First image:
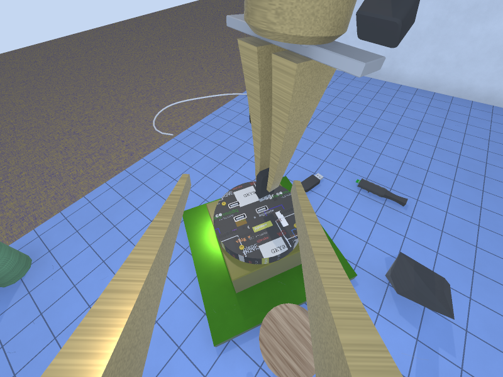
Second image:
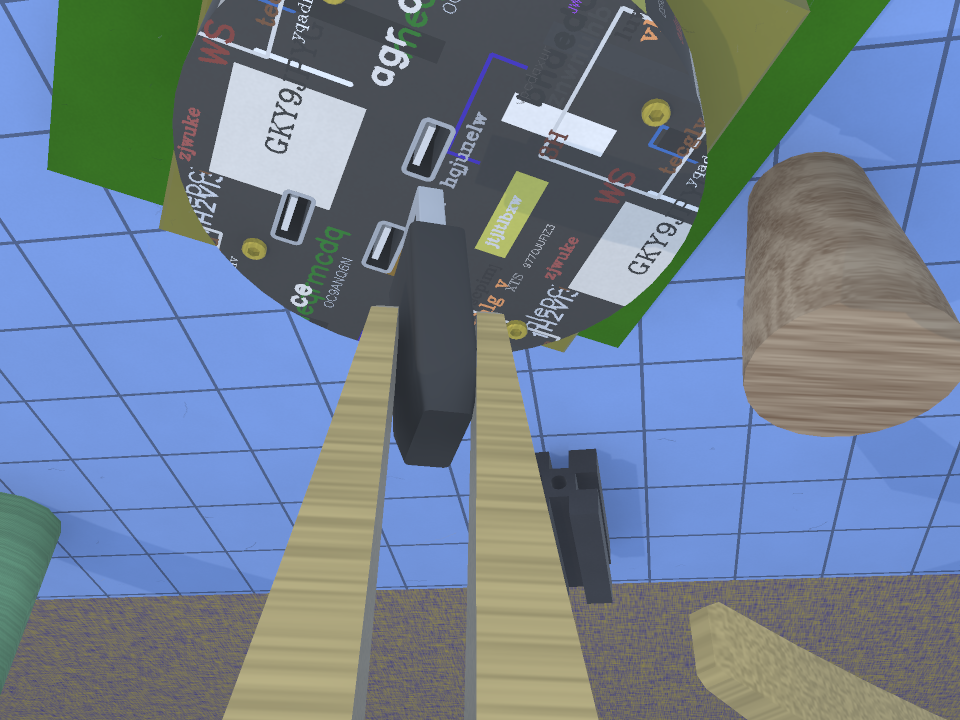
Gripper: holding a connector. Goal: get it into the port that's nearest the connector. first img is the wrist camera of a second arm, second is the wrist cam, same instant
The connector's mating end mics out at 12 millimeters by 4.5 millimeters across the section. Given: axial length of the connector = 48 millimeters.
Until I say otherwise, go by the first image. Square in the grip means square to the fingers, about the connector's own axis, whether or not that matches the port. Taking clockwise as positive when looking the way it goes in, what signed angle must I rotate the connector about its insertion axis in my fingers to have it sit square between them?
-12°
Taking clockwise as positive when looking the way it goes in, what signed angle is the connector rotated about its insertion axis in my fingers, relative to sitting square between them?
12°
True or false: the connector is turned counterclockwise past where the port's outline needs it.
True
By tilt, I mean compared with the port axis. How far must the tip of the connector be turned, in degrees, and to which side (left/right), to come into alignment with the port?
4 degrees, right
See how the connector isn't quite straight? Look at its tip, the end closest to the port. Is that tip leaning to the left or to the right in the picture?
Left
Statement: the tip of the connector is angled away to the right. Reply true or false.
false
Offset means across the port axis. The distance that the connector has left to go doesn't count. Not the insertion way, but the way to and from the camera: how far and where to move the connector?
0.9 mm closer to the camera
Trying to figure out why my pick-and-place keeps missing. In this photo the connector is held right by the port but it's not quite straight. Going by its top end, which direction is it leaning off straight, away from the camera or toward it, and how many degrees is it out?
Toward the camera, 7°
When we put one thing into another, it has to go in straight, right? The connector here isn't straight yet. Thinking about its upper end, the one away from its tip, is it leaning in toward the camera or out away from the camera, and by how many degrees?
In toward the camera, 7 degrees.
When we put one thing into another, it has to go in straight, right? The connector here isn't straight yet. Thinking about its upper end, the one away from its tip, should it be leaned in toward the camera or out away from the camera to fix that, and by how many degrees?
Out away from the camera, 7 degrees.
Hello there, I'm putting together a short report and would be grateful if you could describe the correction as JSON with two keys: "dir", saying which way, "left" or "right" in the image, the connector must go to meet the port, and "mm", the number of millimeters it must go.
{"dir": "left", "mm": 2.1}
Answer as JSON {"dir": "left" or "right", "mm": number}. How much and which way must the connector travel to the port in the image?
{"dir": "left", "mm": 2.1}
